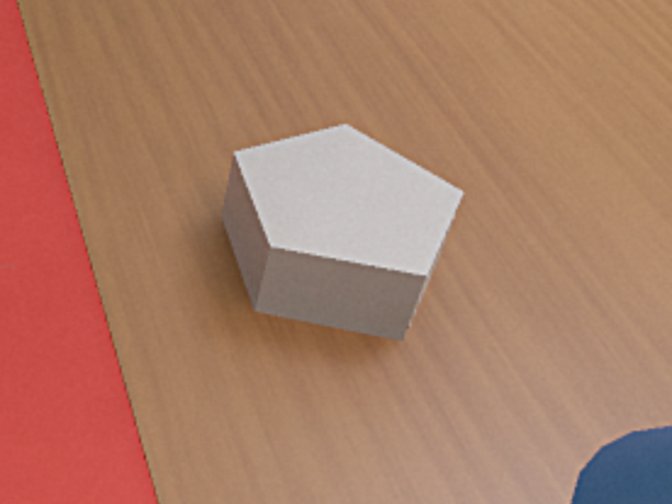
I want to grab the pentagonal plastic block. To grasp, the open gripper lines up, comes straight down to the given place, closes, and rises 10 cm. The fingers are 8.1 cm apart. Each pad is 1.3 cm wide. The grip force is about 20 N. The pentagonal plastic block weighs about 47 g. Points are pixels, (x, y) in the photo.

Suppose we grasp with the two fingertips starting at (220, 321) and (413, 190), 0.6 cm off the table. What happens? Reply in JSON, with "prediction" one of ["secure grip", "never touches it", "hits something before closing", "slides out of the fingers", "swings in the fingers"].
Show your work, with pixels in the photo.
Way in: clear.
The fingers overlap it by 1.7 cm from their tips.
Width at the pads: 5.5 cm
Once gripped, the pads press on it head-on.
Weight: about 47 g
Center of mass: (337, 227), 0.3 cm horizontally from the middle of where it's gripped
The pads can hold that.
Answer: {"prediction": "secure grip"}
